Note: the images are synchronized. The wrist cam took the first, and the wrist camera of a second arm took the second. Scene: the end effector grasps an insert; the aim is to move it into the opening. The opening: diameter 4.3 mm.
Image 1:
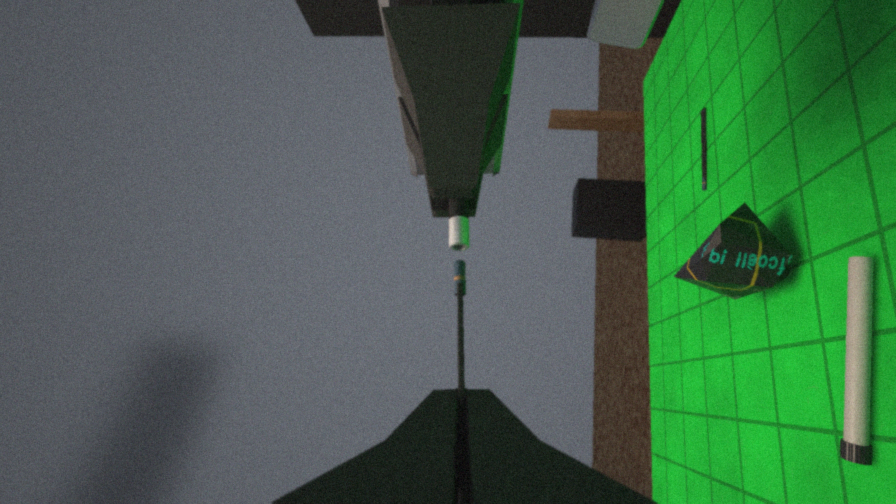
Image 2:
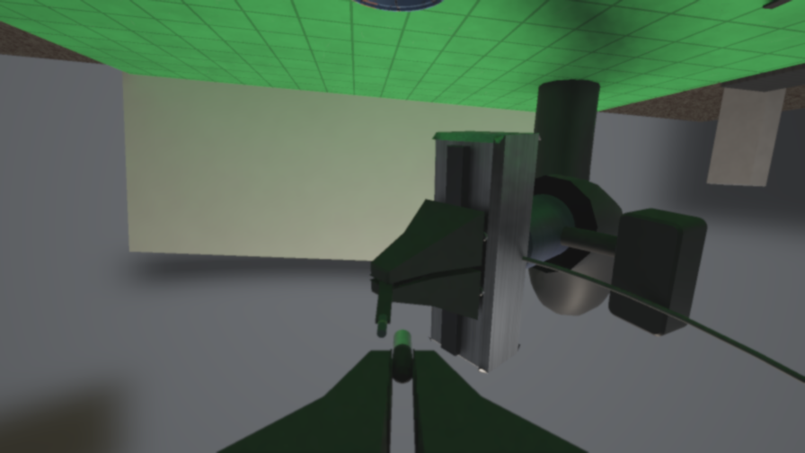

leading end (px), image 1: x=459, y=262
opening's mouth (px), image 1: x=459, y=247
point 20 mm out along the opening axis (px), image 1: x=459, y=304
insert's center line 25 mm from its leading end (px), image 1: x=460, y=332
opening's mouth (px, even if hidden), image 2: x=402, y=336
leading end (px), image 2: x=381, y=333
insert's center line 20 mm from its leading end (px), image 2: x=384, y=309
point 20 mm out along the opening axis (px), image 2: x=402, y=311
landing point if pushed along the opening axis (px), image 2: x=381, y=336
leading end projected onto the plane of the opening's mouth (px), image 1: x=459, y=257
